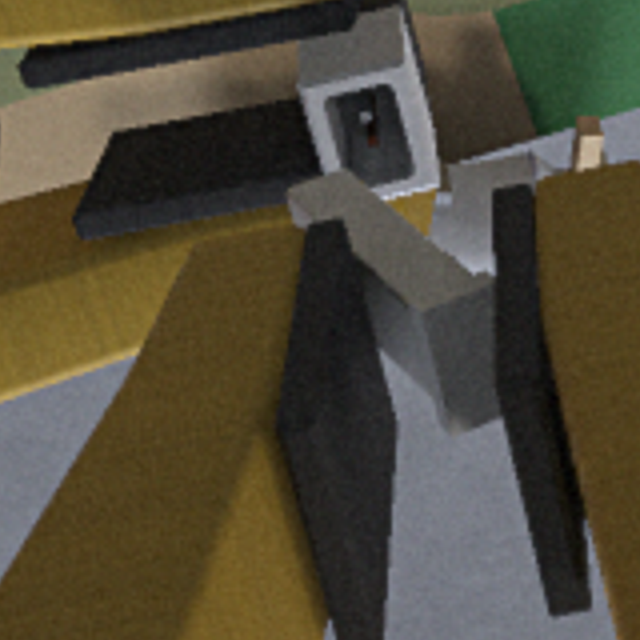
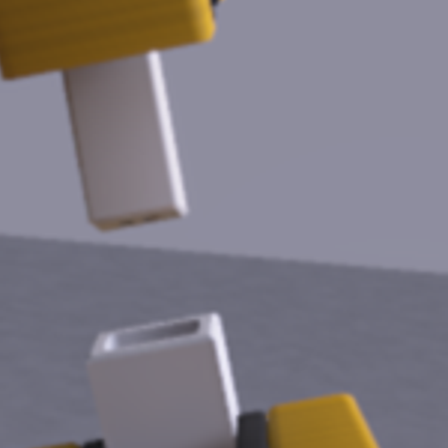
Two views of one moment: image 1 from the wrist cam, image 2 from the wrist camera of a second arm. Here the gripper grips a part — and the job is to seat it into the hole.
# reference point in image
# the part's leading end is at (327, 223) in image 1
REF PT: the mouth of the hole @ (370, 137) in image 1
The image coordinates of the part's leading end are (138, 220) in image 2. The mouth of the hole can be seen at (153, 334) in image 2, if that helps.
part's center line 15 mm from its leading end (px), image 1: (411, 300)
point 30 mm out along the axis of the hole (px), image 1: (383, 340)
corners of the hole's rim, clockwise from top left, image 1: (320, 98), (391, 81), (418, 176), (348, 193)
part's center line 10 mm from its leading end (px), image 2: (115, 92)
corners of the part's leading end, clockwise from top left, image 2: (87, 224), (179, 207), (188, 216), (99, 233)
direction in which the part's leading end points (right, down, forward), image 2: [0.18, 0.98, -0.04]
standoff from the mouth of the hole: 10 mm
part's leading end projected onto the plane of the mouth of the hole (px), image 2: (165, 342)
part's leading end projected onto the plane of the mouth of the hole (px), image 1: (326, 164)

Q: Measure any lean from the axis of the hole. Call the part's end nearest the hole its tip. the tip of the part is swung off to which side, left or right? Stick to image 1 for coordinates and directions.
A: left

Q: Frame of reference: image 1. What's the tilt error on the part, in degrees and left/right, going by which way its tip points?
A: 20° left

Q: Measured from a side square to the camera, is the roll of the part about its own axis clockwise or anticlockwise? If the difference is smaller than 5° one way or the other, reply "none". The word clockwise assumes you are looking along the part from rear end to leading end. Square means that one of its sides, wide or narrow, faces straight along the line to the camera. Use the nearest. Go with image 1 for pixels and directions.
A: clockwise

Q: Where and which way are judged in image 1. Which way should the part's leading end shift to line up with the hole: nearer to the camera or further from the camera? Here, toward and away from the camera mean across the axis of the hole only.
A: nearer

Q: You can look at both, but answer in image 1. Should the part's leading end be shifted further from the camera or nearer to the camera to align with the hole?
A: nearer

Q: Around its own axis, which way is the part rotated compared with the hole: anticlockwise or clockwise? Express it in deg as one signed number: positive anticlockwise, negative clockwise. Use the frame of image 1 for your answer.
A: -2

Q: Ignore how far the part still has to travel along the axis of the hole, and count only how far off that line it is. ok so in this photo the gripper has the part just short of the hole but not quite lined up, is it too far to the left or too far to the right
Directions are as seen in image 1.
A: too far to the left

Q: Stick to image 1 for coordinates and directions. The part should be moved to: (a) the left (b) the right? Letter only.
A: b

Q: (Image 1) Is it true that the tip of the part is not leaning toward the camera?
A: Yes

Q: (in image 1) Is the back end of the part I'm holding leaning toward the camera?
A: Yes.

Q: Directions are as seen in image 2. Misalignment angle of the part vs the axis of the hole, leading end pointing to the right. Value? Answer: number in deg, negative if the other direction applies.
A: -2

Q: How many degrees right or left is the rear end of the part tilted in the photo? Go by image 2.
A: 2° right.

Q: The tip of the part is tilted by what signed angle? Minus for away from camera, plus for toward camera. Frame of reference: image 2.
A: +20°

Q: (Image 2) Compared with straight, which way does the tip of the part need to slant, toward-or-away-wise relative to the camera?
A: Away from the camera
